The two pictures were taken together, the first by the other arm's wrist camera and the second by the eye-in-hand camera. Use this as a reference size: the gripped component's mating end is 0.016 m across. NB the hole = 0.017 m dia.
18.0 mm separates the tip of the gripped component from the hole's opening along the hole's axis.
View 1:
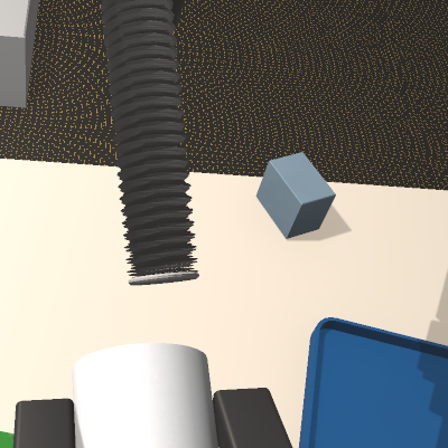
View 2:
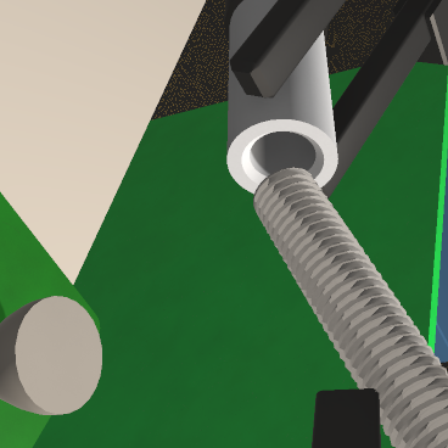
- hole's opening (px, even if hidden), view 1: [139, 365]
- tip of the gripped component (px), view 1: [163, 281]
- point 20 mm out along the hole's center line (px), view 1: [132, 279]
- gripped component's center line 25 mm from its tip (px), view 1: [152, 167]
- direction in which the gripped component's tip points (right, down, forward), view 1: [0.10, 0.99, -0.03]
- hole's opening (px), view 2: [283, 161]
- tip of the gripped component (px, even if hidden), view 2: [283, 193]
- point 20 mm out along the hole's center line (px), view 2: [285, 219]
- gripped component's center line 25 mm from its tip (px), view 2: [327, 262]
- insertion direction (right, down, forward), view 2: [-0.13, -0.75, 0.64]
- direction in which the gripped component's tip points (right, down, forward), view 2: [-0.47, -0.63, 0.61]
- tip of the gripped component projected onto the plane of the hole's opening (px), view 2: [281, 141]
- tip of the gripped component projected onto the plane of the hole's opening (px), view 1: [171, 360]

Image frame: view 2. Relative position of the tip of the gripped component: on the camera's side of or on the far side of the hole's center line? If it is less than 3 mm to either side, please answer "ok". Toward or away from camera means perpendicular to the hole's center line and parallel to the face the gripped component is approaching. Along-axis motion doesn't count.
camera's side

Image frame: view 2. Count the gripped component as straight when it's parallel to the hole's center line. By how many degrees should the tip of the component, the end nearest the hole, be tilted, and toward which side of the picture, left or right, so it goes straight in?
20° to the right

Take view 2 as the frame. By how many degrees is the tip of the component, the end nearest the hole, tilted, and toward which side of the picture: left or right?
20° to the left

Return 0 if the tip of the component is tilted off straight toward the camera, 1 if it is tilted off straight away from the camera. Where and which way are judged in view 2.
1

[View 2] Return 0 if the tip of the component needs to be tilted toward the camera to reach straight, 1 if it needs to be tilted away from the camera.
0

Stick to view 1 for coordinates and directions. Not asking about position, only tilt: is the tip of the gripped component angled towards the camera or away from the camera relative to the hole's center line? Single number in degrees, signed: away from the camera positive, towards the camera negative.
21

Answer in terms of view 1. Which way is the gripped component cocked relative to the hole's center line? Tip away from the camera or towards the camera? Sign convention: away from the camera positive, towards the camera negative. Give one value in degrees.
21
